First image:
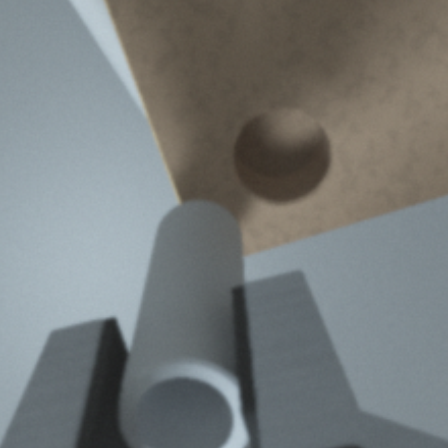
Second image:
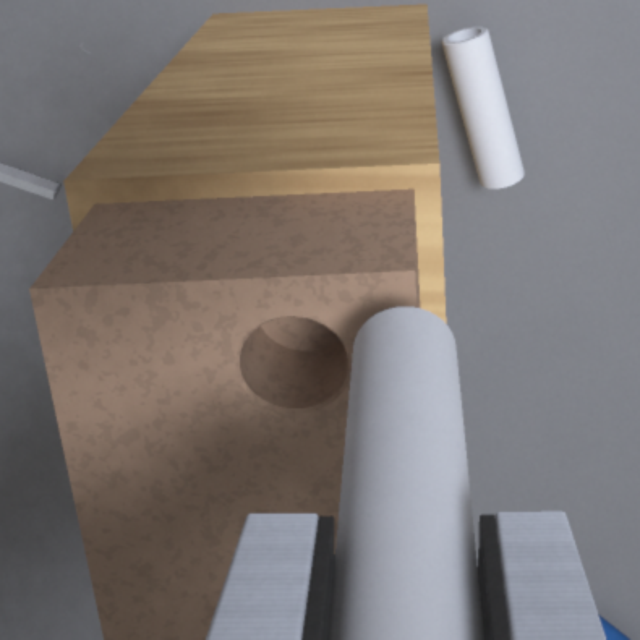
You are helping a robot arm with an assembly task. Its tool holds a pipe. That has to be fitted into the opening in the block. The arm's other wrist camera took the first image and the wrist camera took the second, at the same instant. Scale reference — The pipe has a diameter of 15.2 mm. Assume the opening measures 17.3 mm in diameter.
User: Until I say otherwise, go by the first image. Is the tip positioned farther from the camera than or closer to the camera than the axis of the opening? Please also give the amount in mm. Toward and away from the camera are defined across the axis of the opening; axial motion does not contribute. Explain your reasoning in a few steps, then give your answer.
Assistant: The first image: tip at [198, 241], opening at [282, 156]
The second image: tip at [404, 351], opening at [293, 365]
Let g be the gap along the axis, d the offset away from the first image's camera, and s the offset to the right in the first image
s ≈ -15.9 mm
In the first image it looks 10.2 mm out along the axis: 0.29 g + 0.94 d + 0.18 s = 10.2
In the second image it looks -4.6 mm out along the axis: 0.62 g - 0.78 d + 0.02 s = -4.6
Solving: g = 7.6 mm, d = 11.5 mm
So: 11.5 mm farther
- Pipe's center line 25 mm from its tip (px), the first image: [193, 309]
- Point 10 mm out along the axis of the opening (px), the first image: [287, 173]
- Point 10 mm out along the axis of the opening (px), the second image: [284, 410]
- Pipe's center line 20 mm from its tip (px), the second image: [405, 453]
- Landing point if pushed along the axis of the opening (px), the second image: [405, 319]
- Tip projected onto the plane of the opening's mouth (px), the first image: [199, 225]
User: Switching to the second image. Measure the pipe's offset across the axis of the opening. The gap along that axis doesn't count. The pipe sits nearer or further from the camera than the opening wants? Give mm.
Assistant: Nearer, 10.5 mm.
